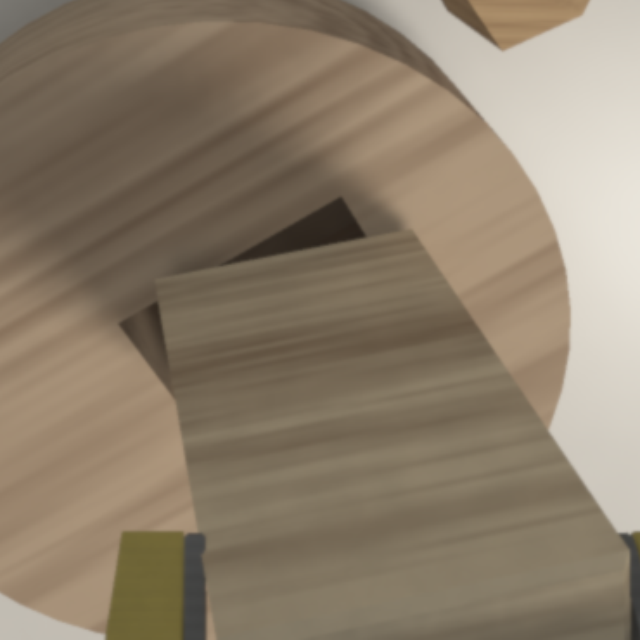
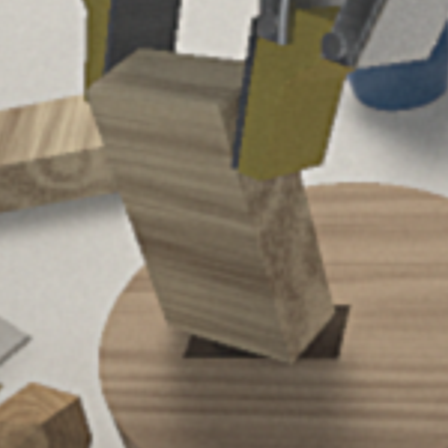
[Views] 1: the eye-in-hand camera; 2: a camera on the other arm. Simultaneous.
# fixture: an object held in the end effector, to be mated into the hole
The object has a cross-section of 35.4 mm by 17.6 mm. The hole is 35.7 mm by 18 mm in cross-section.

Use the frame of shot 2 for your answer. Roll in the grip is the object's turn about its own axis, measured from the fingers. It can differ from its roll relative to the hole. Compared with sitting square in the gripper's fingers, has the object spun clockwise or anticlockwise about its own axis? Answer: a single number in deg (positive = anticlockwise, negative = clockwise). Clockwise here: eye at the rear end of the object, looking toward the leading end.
9

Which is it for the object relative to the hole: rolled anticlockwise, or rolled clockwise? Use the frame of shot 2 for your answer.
clockwise

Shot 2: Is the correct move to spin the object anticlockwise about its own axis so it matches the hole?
yes

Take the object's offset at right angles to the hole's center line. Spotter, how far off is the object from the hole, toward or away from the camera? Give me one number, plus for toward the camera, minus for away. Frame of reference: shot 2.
-2.6 mm

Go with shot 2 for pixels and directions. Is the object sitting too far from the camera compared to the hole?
Yes

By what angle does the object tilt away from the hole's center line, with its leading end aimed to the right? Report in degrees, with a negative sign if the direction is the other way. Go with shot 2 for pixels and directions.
2

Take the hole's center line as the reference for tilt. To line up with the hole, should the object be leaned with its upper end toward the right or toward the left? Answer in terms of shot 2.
Its upper end should be leaned toward the right.

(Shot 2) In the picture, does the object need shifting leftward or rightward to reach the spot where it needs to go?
It needs shifting rightward.

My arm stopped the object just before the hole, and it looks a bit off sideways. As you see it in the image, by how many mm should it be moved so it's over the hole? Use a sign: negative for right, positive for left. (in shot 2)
-3.2 mm

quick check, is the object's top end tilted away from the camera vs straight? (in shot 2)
yes

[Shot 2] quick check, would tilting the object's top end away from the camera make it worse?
yes

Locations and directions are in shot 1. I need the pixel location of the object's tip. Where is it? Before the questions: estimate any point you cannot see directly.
[290, 306]

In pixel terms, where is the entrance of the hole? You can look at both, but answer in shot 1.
[260, 309]

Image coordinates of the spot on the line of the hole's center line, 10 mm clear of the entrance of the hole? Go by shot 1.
[268, 347]

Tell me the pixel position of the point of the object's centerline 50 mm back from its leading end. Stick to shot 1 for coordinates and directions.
[390, 564]

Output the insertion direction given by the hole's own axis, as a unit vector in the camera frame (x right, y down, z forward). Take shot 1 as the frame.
[-0.05, -0.37, 0.93]

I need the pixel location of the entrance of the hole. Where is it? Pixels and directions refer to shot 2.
[267, 330]

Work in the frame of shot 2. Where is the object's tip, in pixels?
[250, 322]

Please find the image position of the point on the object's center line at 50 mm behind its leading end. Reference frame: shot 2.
[193, 134]

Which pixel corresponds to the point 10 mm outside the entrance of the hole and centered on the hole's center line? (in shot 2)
[259, 297]

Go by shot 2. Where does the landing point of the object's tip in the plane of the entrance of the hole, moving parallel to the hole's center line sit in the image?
[251, 326]

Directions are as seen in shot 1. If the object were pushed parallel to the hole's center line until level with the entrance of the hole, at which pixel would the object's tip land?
[289, 301]

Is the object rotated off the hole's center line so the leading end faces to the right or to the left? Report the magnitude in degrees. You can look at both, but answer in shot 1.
left, 4 degrees

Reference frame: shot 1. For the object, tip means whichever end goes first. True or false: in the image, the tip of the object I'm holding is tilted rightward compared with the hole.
False
